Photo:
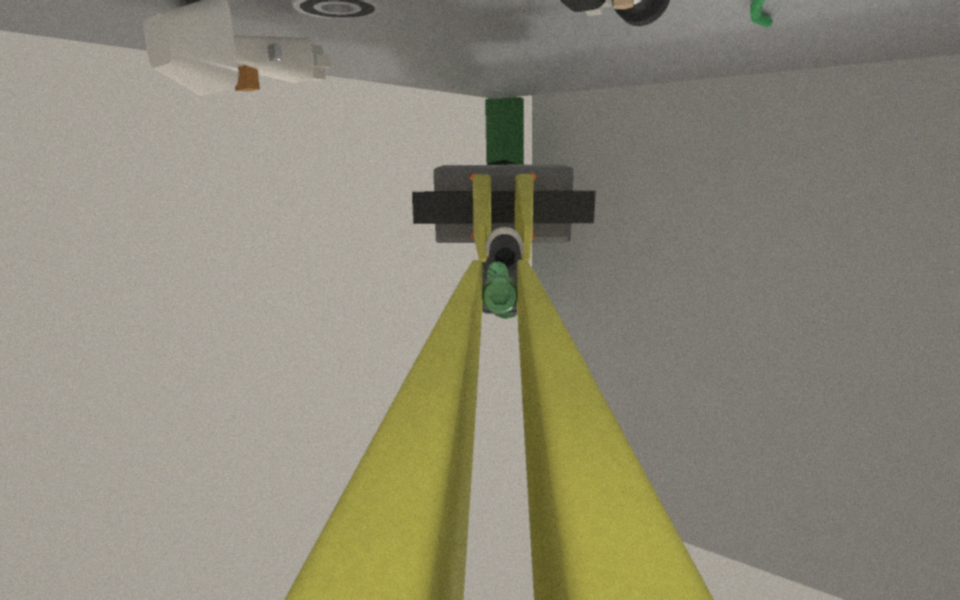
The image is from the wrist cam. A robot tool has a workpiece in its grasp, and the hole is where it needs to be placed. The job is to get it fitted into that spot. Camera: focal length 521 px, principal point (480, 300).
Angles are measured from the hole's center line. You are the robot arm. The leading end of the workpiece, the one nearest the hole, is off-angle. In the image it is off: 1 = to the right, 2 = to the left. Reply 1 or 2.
2
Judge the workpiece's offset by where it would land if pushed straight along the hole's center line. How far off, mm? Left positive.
2.5 mm
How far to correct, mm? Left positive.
-2.5 mm
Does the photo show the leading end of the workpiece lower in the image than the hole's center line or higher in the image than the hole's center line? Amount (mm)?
higher, 0.5 mm
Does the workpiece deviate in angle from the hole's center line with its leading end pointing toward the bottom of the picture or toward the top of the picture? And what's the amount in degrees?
up, 1°
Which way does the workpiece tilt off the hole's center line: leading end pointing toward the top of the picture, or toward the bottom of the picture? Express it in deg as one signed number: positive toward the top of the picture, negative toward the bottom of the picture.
1
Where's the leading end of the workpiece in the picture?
(497, 271)
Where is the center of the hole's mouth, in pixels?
(505, 257)
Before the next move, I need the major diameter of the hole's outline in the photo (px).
21 px
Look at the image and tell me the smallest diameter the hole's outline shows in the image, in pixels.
21 px
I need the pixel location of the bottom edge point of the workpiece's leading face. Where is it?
(497, 280)
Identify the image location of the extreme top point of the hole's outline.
(505, 247)
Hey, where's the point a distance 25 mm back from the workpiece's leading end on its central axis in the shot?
(499, 294)
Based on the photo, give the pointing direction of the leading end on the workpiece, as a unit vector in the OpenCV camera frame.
[0.00, -0.30, 0.95]
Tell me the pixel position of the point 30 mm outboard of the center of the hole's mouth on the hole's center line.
(505, 279)
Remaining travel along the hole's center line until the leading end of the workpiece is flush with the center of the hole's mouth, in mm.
Hard to tell when looking along the axis: roughly 15 to 34 mm. A side view would settle it.
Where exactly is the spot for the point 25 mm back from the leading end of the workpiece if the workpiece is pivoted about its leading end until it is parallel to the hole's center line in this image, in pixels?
(496, 293)
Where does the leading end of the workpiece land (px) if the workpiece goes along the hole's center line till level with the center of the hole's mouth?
(497, 256)
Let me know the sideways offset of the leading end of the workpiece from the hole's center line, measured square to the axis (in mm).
2.6 mm
